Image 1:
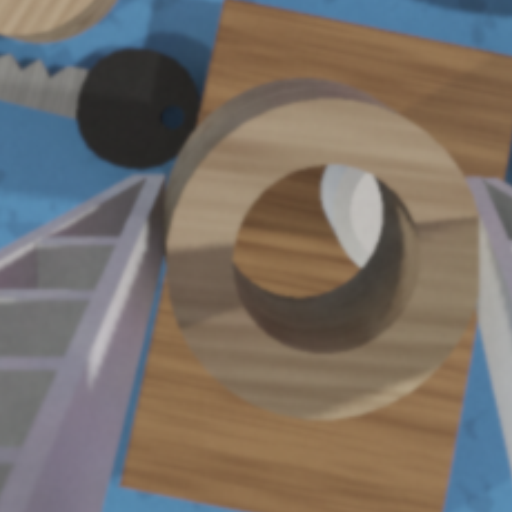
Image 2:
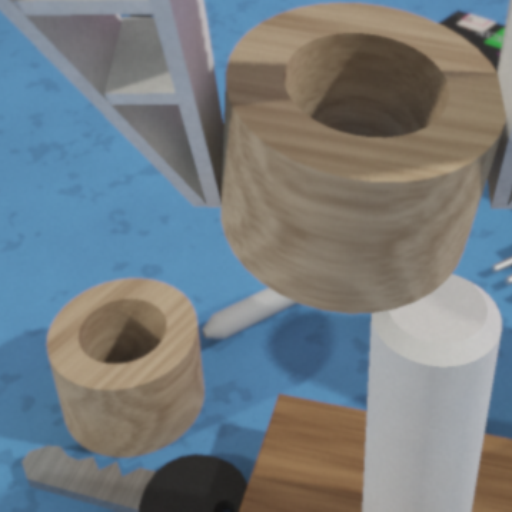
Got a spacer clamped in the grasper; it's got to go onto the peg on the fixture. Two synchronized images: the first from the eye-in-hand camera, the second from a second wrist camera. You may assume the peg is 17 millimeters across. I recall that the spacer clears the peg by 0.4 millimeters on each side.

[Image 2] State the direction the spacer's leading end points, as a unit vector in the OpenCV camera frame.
[-0.08, 0.75, 0.66]
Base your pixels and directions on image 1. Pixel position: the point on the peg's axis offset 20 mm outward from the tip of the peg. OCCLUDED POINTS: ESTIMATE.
(421, 223)
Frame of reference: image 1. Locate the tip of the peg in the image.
(404, 211)
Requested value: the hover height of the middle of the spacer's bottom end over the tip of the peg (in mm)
15 mm
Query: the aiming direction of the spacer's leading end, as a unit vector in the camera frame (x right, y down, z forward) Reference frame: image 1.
[-0.14, -0.01, 0.99]
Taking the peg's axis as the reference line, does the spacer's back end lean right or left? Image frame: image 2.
right
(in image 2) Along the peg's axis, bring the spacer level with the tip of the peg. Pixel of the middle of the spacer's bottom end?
(341, 300)
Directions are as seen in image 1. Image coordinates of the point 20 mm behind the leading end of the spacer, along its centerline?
(326, 257)
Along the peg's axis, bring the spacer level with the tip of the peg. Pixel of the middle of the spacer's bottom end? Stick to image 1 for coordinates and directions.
(300, 207)
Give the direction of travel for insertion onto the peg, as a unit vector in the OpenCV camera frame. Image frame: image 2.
[0.01, 0.83, 0.55]
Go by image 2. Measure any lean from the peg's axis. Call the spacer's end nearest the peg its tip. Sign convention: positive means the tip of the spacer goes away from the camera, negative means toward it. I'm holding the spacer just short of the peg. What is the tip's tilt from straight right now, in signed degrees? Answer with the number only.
7
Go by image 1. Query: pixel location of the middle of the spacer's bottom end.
(301, 215)
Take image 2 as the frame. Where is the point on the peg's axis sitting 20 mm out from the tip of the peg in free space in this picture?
(450, 184)
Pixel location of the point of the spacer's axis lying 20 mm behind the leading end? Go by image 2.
(365, 87)
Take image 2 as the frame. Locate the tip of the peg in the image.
(437, 305)
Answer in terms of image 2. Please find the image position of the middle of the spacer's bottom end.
(343, 213)
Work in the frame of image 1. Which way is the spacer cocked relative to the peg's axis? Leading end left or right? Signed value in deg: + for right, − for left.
-6
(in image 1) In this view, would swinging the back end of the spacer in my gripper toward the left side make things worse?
No
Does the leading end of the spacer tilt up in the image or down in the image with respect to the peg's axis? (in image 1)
up
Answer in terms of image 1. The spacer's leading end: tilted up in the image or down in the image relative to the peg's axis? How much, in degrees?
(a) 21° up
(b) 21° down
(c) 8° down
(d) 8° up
d
